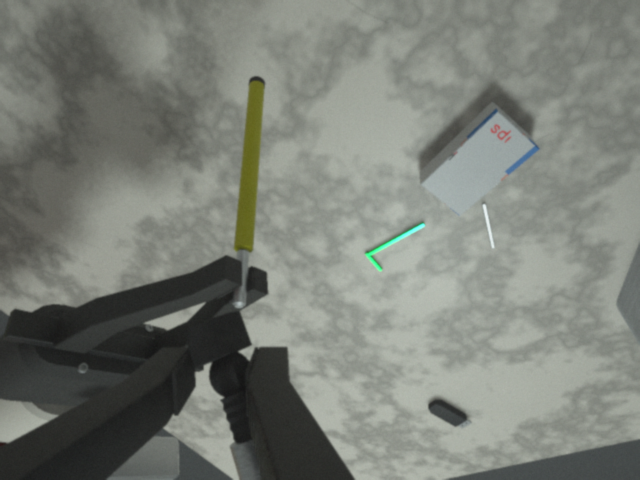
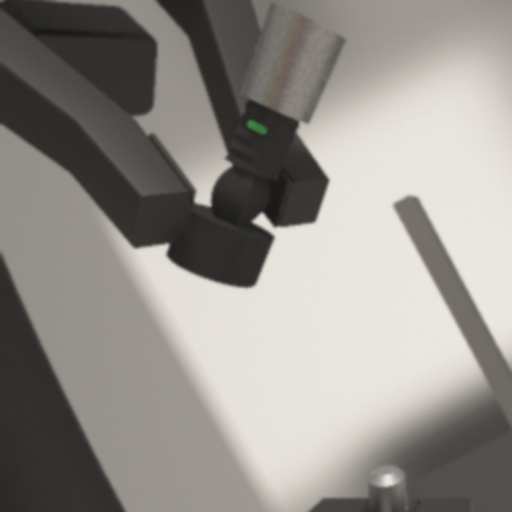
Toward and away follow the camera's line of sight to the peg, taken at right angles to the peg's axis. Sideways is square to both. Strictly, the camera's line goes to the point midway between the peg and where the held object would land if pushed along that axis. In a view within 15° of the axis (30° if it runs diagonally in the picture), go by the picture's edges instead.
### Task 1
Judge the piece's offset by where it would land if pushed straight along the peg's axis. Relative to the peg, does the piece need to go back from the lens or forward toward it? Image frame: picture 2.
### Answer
Forward toward the lens, 49.6 mm.

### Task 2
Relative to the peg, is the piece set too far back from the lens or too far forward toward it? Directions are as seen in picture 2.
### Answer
Too far back from the lens, 49.6 mm.

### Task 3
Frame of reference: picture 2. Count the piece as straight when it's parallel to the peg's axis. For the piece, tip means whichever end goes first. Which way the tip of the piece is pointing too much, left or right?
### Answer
It points too much to the left.

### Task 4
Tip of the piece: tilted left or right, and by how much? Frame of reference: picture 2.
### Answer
Left by 26°

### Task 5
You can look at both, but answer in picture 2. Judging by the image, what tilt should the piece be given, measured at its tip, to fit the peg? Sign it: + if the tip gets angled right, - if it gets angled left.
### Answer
26°

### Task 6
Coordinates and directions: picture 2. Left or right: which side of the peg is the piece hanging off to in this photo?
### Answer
left

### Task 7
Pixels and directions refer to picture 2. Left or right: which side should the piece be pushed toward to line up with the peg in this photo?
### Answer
right
